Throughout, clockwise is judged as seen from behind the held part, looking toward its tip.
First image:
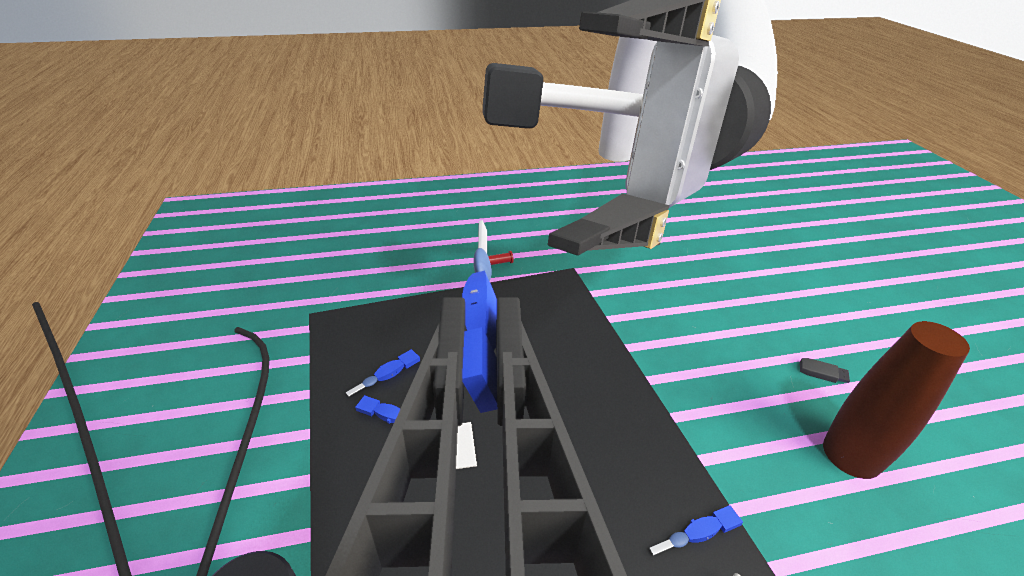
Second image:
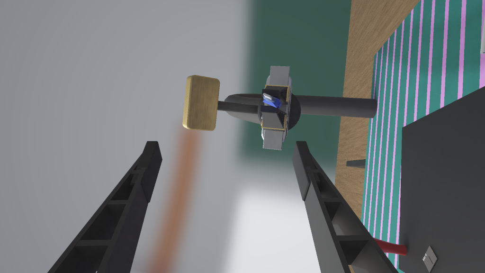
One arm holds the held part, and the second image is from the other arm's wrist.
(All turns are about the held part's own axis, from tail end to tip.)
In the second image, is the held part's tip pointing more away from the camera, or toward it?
toward

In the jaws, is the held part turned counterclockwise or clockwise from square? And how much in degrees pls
counterclockwise, 18.8 deg
